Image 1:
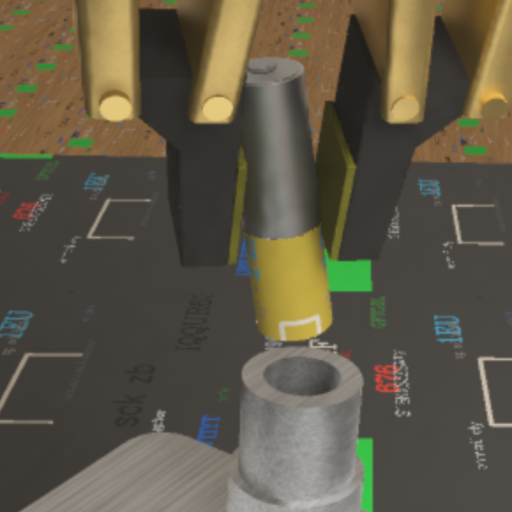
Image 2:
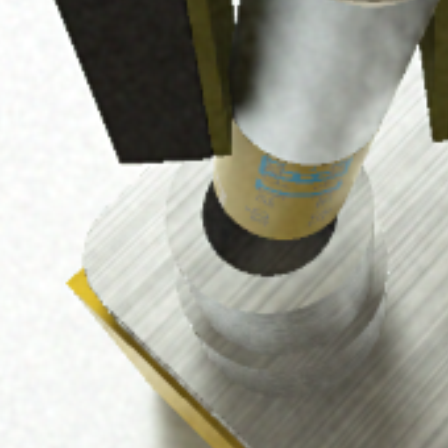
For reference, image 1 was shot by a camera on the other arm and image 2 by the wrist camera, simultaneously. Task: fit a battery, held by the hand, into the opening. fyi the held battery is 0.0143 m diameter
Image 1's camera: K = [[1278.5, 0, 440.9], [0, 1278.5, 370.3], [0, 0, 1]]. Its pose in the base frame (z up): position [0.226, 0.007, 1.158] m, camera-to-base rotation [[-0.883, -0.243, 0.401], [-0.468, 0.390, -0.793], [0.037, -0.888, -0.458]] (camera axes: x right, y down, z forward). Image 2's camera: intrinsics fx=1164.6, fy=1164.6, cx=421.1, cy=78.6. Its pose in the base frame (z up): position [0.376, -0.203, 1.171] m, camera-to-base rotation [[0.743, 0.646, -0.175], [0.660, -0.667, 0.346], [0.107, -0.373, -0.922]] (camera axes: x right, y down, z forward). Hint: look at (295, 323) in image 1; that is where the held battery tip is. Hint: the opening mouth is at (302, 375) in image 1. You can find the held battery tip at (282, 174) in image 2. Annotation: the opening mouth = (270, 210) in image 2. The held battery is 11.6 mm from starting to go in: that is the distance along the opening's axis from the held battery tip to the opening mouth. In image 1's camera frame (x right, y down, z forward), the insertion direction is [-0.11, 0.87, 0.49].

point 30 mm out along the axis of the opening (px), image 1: (311, 235)
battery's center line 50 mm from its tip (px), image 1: (262, 69)
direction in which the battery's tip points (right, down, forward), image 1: [0.05, 0.84, 0.53]
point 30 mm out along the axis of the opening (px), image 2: (246, 102)
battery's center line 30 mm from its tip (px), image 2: (321, 45)
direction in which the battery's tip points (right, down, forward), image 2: [-0.21, 0.43, 0.88]
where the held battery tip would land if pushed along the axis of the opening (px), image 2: (288, 210)
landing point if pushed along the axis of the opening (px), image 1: (292, 376)
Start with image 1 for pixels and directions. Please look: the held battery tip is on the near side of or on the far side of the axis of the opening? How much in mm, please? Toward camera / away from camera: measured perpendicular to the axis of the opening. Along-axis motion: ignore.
0 mm
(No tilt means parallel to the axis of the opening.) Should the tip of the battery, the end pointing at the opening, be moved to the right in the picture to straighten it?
No
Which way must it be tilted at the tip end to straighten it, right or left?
left
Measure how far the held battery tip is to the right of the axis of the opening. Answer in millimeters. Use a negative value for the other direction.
-2
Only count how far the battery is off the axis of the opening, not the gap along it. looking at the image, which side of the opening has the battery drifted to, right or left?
left
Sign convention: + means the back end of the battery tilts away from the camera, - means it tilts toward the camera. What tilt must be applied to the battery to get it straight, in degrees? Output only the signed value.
+2
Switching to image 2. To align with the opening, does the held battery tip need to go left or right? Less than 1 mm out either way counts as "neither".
left
